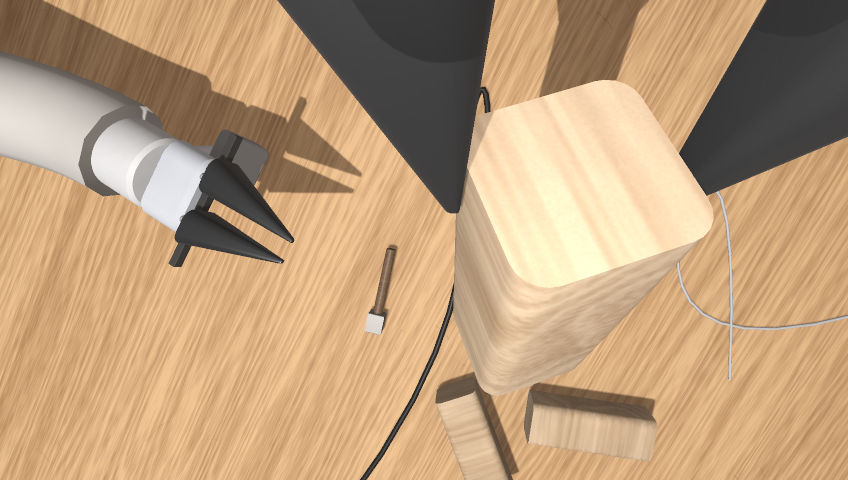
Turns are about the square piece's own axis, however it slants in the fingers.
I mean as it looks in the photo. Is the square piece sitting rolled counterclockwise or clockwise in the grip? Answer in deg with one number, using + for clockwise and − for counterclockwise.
-18
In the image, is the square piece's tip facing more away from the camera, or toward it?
Away
